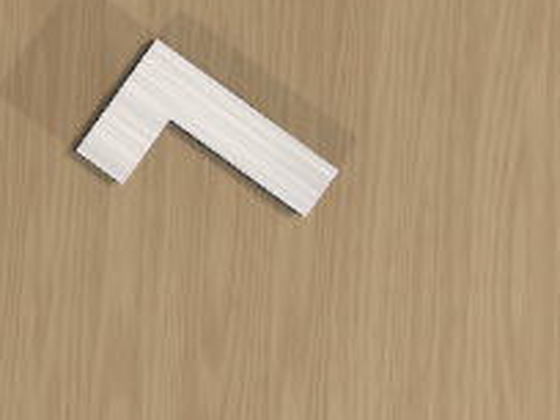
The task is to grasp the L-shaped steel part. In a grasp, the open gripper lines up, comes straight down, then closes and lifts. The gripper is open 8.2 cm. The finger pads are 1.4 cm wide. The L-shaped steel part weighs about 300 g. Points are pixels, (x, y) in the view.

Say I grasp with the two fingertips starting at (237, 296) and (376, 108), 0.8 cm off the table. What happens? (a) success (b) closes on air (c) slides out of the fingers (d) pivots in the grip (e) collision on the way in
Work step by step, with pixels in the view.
Way in: clear.
The fingers overlap it by 1.0 cm from their tips.
Width at the pads: 1.9 cm
Once gripped, the pads press on it head-on.
Weight: about 300 g
Center of mass: (198, 129), 4.4 cm horizontally from the middle of where it's gripped
The pads can hold that.
Answer: a
